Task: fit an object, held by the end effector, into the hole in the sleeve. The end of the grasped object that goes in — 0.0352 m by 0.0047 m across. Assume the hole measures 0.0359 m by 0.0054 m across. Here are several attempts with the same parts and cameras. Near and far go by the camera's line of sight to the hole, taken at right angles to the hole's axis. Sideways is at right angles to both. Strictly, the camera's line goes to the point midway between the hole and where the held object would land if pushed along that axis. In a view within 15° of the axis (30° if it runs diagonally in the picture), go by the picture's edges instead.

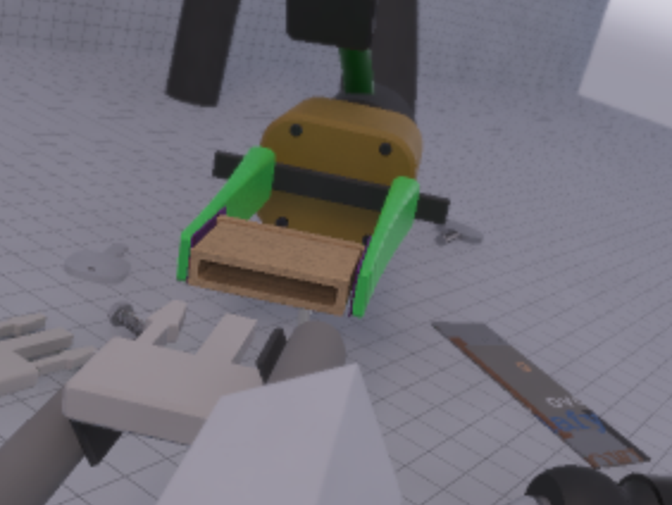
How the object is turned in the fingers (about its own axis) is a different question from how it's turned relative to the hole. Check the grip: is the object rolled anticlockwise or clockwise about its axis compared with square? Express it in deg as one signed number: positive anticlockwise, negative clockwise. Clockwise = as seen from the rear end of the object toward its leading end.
-29
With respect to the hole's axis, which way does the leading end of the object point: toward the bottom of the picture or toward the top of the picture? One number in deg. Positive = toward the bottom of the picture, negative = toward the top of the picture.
0
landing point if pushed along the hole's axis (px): [268, 283]

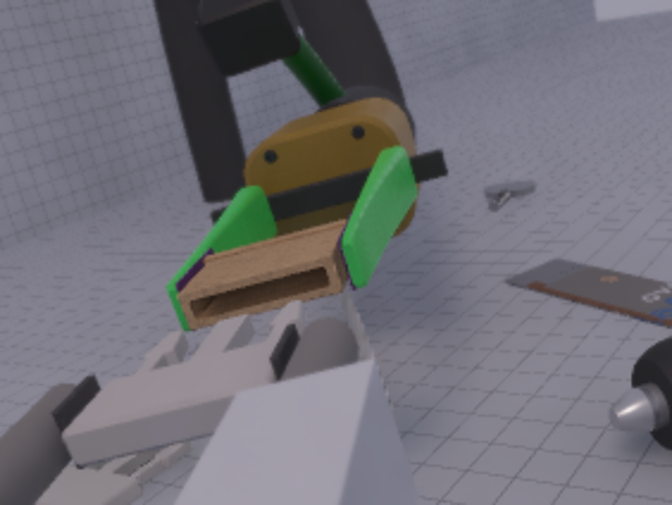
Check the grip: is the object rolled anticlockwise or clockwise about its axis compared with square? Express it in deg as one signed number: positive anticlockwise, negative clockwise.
0
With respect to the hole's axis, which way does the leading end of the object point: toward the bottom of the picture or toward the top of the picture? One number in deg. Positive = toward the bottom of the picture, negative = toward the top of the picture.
0
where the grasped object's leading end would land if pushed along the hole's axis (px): [259, 293]

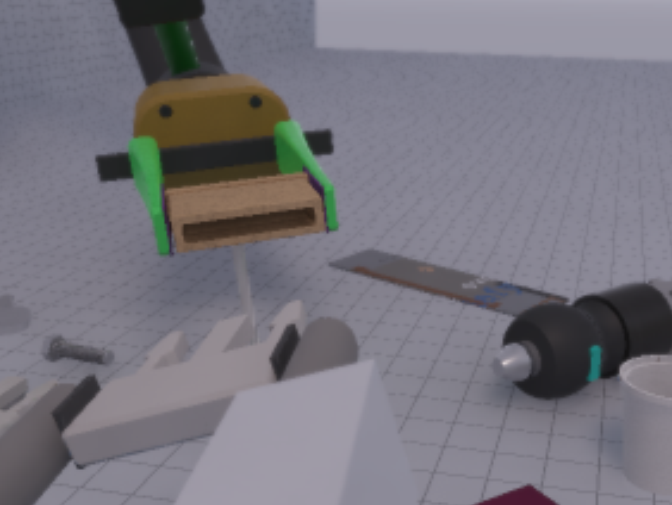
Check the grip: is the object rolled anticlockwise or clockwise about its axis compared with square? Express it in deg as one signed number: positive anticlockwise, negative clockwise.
0
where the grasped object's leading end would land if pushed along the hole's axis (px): [220, 264]

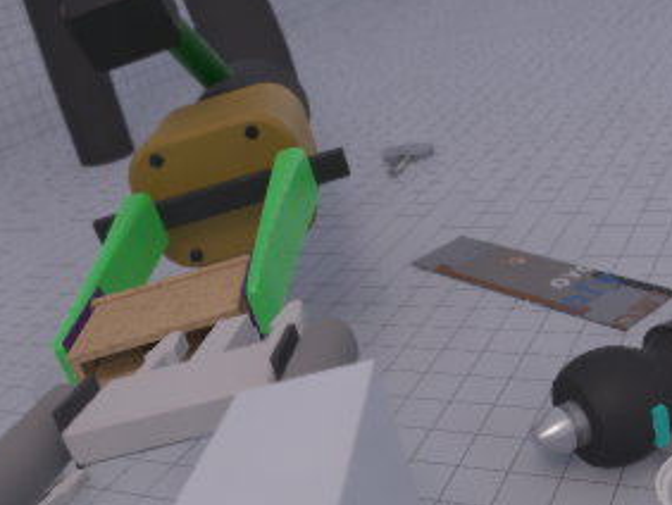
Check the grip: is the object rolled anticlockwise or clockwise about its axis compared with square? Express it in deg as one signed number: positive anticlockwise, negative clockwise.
0
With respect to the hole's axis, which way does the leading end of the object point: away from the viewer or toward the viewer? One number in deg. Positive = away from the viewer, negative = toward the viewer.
2
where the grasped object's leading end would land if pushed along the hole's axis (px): [238, 322]

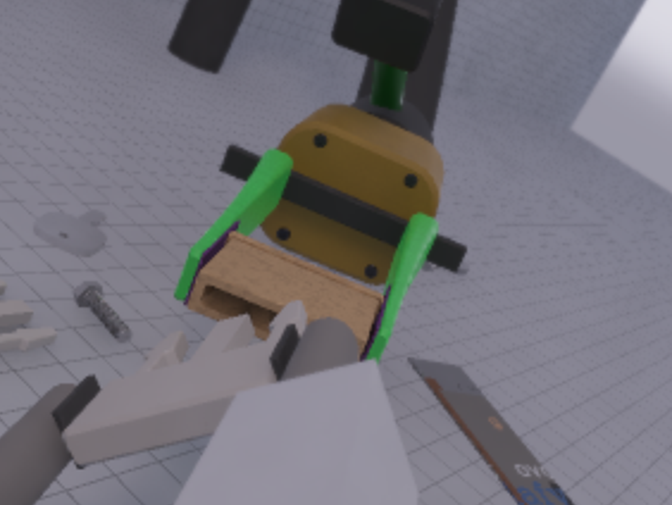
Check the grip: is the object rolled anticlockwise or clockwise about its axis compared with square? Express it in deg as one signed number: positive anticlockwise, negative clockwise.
0
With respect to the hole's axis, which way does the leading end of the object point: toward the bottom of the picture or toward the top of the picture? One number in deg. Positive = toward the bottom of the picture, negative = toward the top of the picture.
0
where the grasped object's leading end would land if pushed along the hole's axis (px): [241, 320]
